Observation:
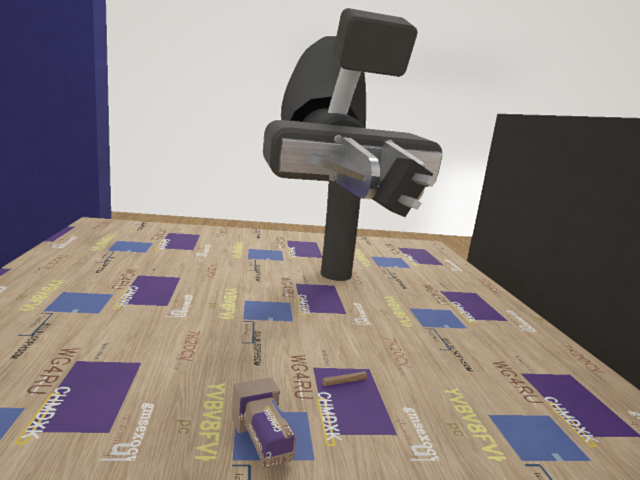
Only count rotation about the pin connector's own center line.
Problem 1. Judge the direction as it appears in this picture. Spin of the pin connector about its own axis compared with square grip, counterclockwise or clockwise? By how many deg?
28° clockwise
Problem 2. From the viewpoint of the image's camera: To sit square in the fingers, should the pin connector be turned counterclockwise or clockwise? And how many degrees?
28° counterclockwise
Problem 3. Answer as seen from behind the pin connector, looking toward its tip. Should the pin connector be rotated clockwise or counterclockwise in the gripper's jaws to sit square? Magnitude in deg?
28° clockwise
